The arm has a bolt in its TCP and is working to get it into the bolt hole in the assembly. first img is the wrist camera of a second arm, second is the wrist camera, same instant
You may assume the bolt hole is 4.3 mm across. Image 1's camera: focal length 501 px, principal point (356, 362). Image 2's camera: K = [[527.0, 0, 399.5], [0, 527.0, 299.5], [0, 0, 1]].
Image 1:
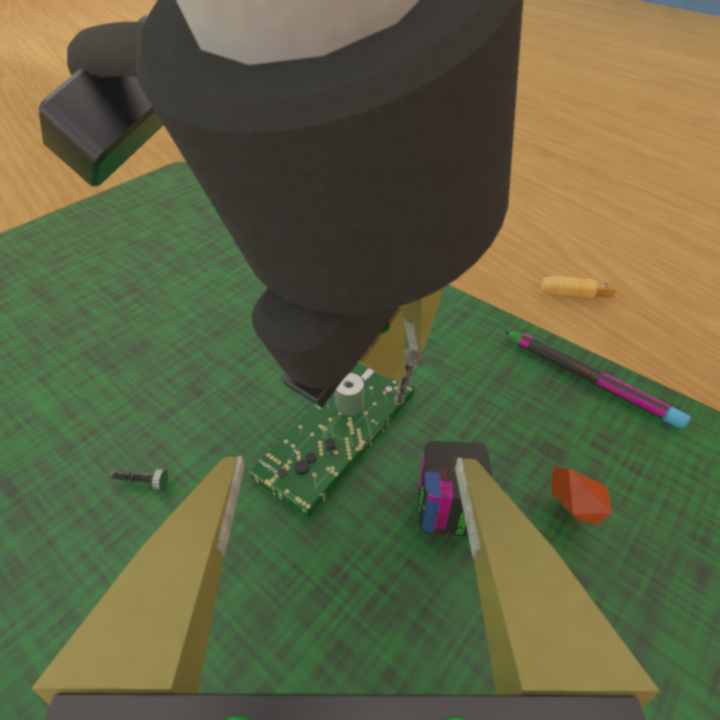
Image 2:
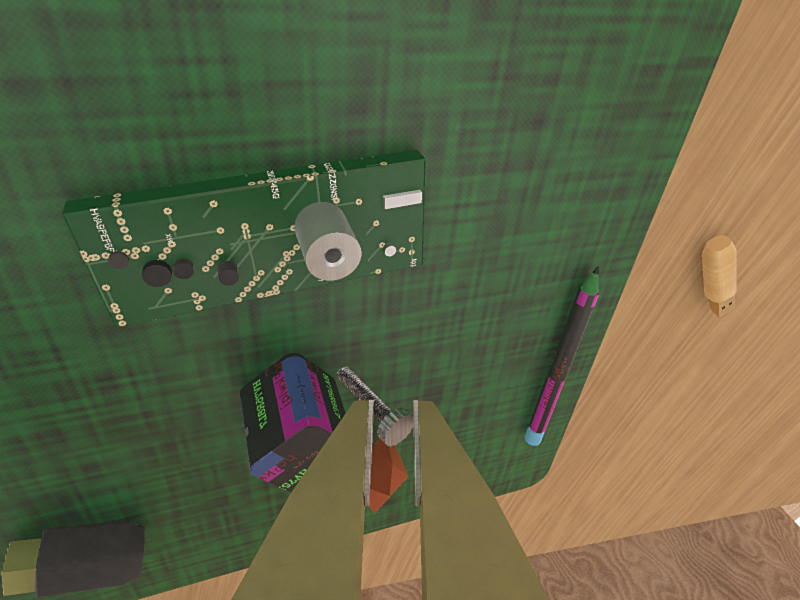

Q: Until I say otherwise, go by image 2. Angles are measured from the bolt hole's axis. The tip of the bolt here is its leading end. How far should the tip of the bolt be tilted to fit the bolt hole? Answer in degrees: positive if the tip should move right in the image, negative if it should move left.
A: +20.0°
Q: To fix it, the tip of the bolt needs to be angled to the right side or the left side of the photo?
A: It needs to be angled to the right side.
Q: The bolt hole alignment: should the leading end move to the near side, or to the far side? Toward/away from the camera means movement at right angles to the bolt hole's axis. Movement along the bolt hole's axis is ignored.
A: near side
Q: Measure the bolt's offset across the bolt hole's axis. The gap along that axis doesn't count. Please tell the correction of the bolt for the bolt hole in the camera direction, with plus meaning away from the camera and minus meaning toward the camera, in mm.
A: -29.1 mm
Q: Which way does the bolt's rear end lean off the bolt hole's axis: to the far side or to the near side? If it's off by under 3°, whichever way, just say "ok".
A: far side
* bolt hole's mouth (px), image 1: (348, 383)
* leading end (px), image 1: (398, 401)
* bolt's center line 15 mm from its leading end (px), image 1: (406, 373)
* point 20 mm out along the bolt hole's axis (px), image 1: (348, 355)
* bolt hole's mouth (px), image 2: (334, 257)
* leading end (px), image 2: (342, 372)
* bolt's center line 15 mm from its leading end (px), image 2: (376, 406)
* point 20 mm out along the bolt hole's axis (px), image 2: (354, 305)
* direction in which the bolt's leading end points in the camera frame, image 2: [-0.63, -0.50, 0.59]
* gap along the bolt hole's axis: 10.6 mm
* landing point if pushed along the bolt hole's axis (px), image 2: (333, 345)
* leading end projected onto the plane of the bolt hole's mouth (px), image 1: (397, 415)
